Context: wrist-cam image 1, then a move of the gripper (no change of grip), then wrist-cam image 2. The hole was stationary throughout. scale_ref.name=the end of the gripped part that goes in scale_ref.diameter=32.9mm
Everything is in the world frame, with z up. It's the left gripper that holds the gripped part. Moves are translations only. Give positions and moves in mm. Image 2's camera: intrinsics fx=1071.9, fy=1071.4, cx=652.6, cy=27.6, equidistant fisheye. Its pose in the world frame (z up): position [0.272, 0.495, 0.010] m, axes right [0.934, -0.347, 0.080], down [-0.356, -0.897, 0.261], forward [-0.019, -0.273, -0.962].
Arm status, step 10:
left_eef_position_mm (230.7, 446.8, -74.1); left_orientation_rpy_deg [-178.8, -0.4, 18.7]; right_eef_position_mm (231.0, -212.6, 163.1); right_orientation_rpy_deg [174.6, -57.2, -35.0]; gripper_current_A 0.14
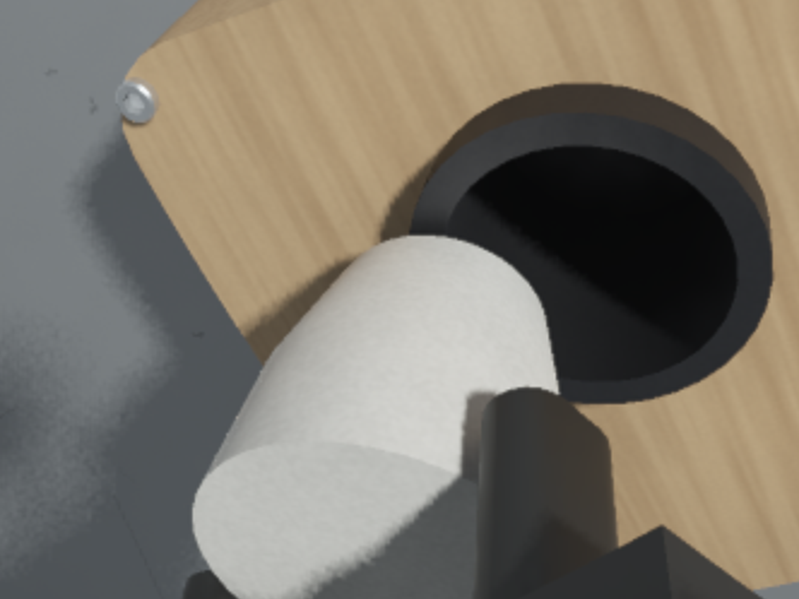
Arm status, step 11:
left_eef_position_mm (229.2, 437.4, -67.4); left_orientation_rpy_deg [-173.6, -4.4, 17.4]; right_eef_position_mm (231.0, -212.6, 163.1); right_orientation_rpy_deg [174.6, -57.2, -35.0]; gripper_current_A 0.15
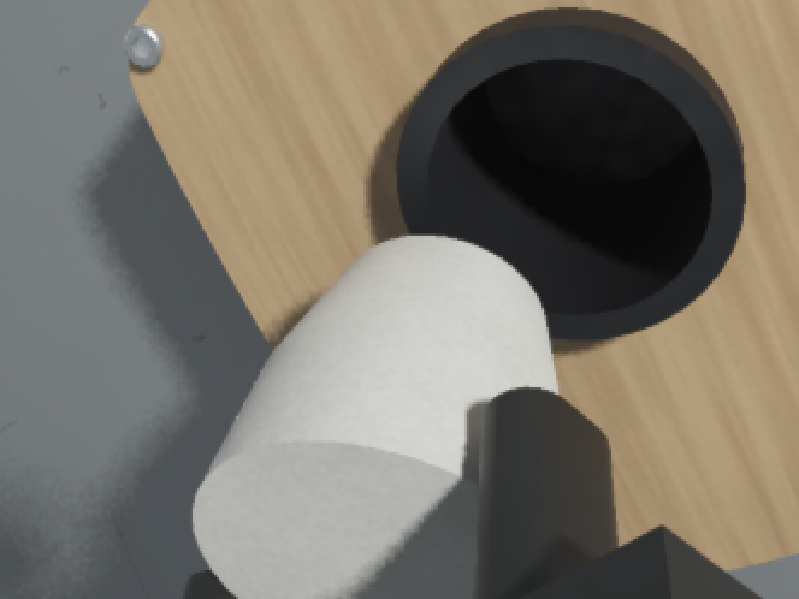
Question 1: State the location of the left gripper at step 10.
(230.7, 446.8, -74.1)
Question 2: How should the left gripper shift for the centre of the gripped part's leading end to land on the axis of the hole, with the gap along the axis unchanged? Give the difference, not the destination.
(18.0, 7.2, 2.4)
